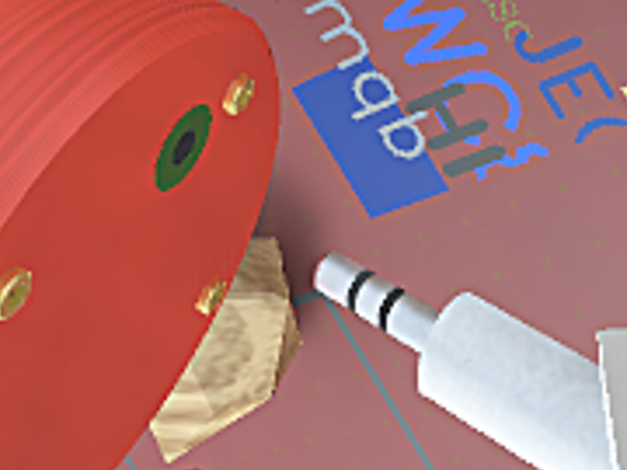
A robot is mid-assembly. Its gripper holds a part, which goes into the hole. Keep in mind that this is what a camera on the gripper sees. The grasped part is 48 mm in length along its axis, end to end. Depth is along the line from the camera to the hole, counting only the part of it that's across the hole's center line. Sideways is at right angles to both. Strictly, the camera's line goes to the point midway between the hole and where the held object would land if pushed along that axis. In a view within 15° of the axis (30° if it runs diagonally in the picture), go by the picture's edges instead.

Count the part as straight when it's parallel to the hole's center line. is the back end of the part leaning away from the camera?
no

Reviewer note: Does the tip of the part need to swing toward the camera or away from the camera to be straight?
The tip needs to swing 14° toward the camera.

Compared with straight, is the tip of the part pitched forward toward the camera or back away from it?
The tip is pitched back away from the camera.

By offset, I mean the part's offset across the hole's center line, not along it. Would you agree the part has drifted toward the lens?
Yes

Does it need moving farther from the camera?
Yes.

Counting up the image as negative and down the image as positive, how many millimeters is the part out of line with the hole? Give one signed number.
+3.7 mm

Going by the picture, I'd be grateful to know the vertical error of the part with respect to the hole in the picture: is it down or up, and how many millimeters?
Down, 3.7 mm

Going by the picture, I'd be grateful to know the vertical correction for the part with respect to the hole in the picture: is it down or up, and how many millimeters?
Up, 3.7 mm
